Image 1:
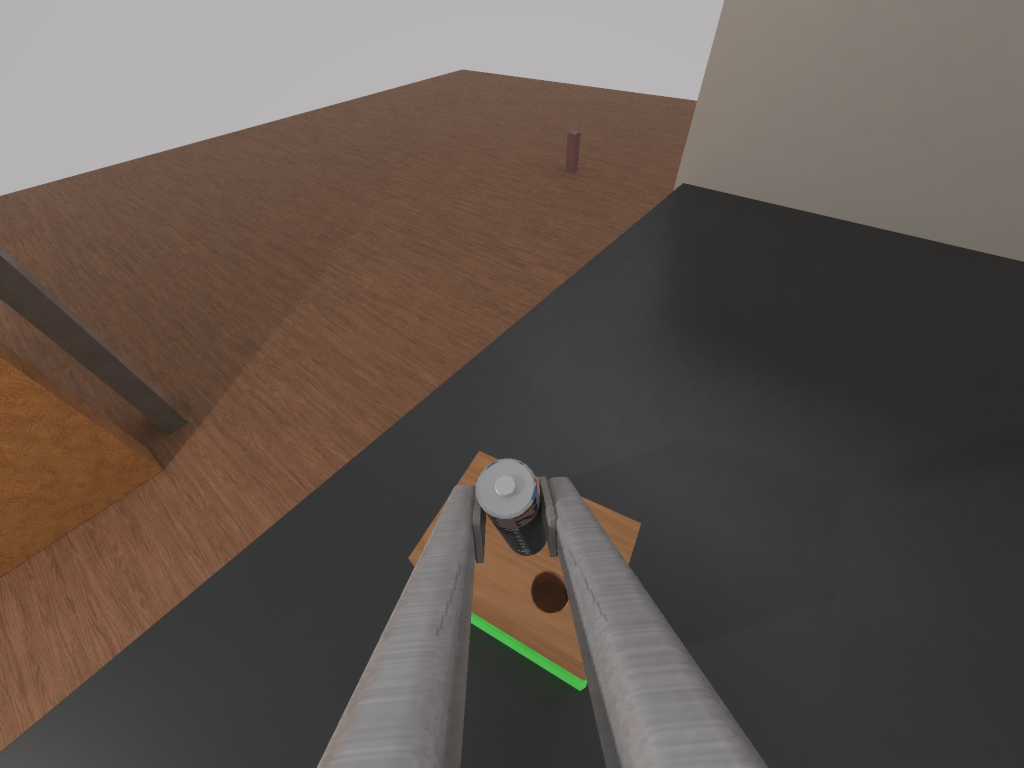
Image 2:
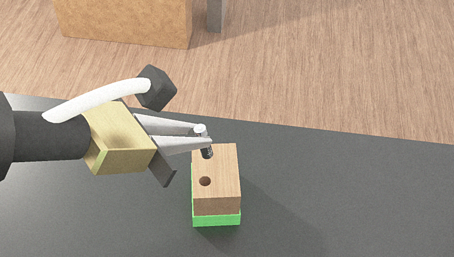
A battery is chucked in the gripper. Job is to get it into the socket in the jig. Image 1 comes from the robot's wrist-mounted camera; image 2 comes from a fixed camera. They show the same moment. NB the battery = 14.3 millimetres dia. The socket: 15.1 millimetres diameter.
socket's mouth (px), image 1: (550,591)
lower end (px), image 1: (526,533)
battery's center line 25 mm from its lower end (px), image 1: (518,514)
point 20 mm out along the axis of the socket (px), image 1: (552,576)
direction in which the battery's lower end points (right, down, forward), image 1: [0.13, 0.54, 0.83]
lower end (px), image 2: (207,154)
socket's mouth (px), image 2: (205,181)
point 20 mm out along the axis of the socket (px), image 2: (205,171)
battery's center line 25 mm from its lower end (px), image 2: (203,141)
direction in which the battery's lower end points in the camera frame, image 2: [0.15, 0.64, 0.75]
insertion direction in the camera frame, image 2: [-0.03, 0.64, 0.76]
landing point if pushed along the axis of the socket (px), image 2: (207,173)
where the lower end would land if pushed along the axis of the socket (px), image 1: (527,568)

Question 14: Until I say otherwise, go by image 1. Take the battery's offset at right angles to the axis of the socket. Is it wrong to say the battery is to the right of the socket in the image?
Yes

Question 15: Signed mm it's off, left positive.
9.0 mm

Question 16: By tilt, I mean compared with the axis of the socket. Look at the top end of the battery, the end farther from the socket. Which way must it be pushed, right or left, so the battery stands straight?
Right

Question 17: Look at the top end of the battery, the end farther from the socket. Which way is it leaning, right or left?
Left

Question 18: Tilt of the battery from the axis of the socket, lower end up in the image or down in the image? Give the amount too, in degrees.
9 degrees up

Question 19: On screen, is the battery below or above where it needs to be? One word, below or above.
above

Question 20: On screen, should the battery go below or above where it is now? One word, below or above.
below

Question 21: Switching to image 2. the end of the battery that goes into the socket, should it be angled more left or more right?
left

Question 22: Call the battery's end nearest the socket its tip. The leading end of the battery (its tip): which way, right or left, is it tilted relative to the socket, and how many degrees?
Right, 10°
